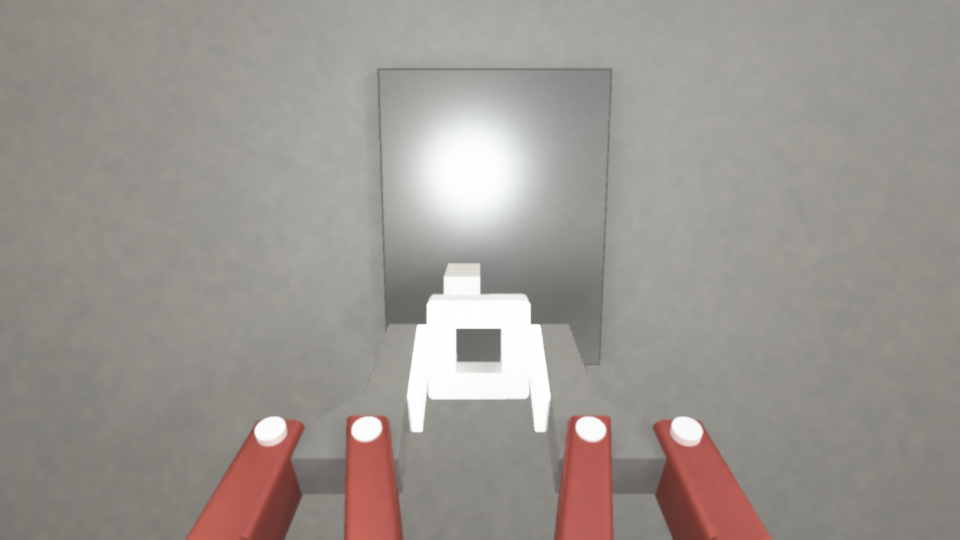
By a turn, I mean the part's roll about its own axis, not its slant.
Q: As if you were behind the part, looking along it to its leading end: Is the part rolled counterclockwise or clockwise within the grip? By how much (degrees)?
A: 0°
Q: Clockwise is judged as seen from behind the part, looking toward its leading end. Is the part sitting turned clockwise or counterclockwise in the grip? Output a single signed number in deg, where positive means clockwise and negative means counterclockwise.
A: 0
